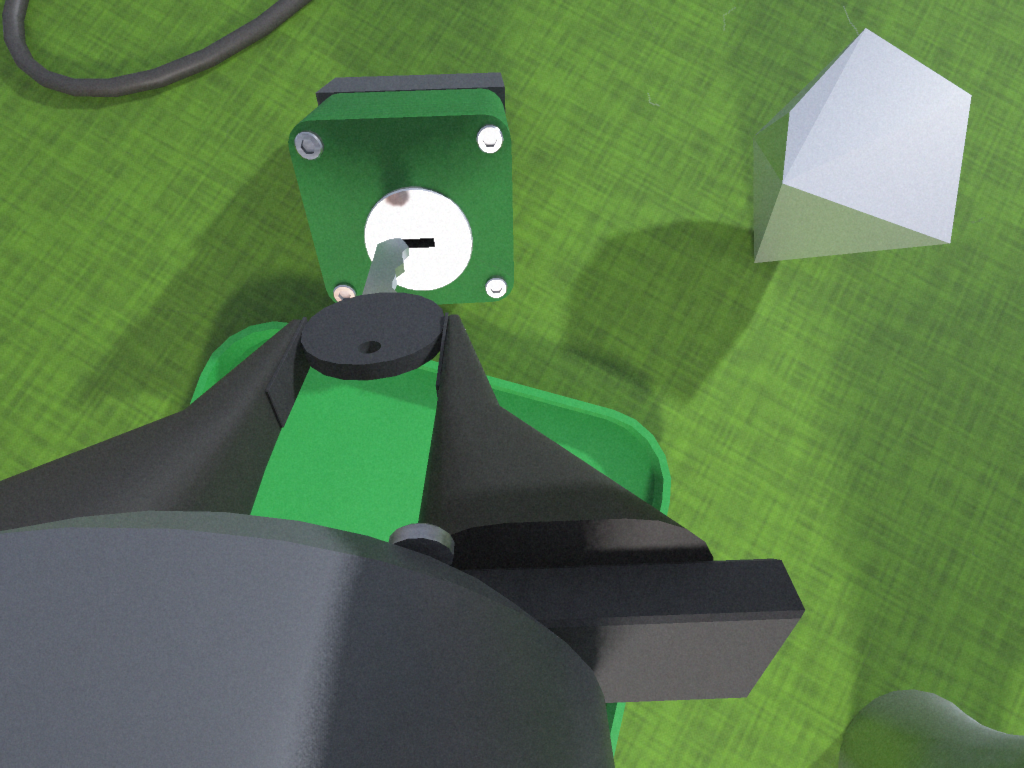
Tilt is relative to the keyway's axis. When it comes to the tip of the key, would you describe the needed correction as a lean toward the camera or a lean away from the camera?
Toward

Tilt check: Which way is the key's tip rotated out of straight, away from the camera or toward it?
The tip is rotated 2° away from the camera.

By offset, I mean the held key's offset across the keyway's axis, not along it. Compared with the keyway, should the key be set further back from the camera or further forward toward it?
Further back

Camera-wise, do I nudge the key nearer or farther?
farther

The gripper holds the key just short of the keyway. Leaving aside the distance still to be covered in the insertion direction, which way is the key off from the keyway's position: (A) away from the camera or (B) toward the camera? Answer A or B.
B

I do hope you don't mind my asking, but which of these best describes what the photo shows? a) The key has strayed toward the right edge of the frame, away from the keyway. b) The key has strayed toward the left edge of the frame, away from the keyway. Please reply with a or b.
b

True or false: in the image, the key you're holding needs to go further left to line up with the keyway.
False

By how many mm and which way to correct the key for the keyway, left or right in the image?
6 mm right
